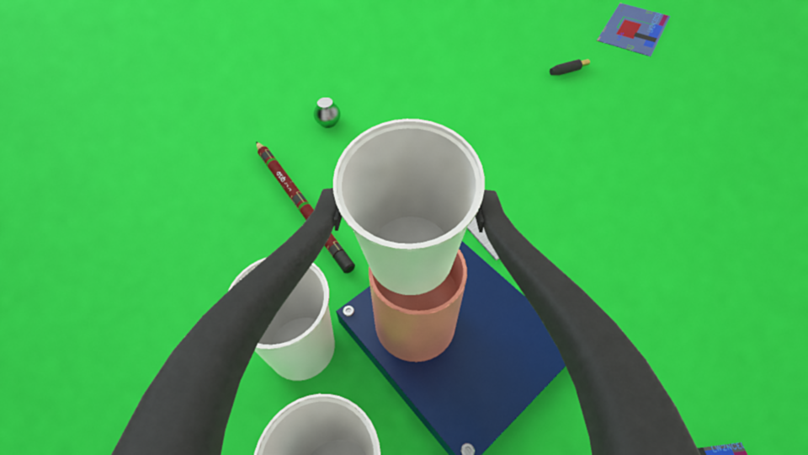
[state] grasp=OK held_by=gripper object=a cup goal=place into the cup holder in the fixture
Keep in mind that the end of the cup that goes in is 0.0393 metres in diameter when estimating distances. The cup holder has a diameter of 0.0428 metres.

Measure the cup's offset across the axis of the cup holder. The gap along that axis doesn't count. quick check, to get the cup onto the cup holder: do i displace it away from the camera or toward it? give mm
toward the camera, 3.1 mm

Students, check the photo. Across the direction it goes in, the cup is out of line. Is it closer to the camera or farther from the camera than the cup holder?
Farther

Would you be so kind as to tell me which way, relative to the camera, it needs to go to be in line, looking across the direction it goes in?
Toward the camera

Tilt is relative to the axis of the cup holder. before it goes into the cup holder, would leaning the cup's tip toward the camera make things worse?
no

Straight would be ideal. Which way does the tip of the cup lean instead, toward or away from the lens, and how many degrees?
Away from the lens, 10°

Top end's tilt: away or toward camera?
toward

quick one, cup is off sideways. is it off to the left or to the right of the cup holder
to the left
